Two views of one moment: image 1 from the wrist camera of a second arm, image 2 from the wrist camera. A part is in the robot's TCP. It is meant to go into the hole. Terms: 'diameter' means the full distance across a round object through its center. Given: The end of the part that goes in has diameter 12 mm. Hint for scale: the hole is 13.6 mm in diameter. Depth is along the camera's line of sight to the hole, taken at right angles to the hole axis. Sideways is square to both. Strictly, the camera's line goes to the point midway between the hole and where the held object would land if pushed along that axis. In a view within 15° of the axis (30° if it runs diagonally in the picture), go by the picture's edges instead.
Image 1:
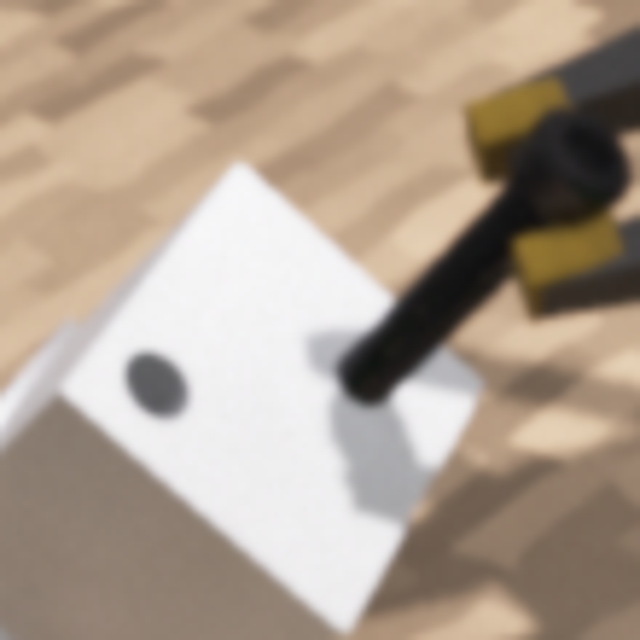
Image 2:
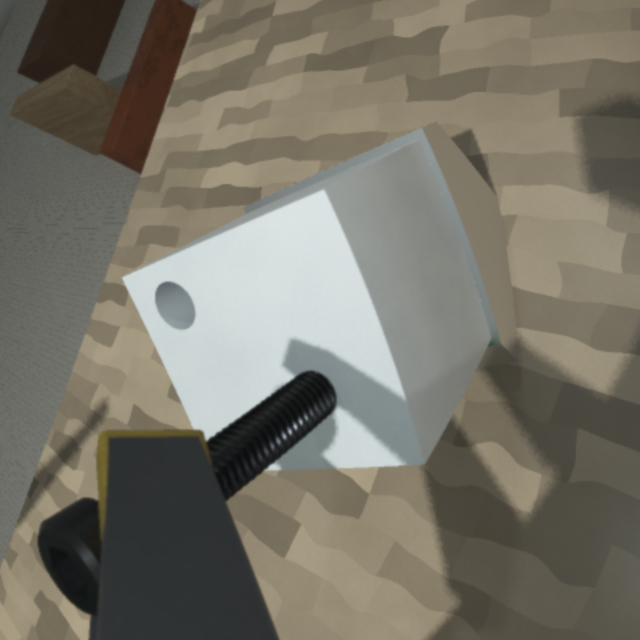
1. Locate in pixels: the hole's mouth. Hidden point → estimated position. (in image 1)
(157,385)
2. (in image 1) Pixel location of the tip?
(361,381)
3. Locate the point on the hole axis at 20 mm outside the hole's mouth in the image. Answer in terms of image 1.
(218,329)
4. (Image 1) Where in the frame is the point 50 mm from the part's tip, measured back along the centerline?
(511,229)
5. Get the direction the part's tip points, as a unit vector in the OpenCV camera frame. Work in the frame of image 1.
[-0.48, 0.54, 0.69]
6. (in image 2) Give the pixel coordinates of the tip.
(315,393)
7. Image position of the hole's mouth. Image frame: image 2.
(174,305)
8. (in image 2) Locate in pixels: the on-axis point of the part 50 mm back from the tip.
(168,505)
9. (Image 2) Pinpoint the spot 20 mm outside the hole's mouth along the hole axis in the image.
(121,337)
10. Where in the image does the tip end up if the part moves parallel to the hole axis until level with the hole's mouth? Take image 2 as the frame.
(317,391)
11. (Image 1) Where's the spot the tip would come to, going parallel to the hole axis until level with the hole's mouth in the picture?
(359,382)
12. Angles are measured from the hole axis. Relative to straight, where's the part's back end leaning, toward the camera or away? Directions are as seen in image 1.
It's leaning toward the camera.
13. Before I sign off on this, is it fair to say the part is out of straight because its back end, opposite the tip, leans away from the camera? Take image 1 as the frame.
No
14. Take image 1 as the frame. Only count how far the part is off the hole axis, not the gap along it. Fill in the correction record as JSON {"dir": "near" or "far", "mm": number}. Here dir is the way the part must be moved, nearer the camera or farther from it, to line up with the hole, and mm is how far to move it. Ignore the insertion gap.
{"dir": "near", "mm": 37}
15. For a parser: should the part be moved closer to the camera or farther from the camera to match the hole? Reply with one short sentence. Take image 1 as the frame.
It should be moved closer to the camera.
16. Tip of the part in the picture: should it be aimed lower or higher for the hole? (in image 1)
higher
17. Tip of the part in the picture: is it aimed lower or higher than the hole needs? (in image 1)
lower
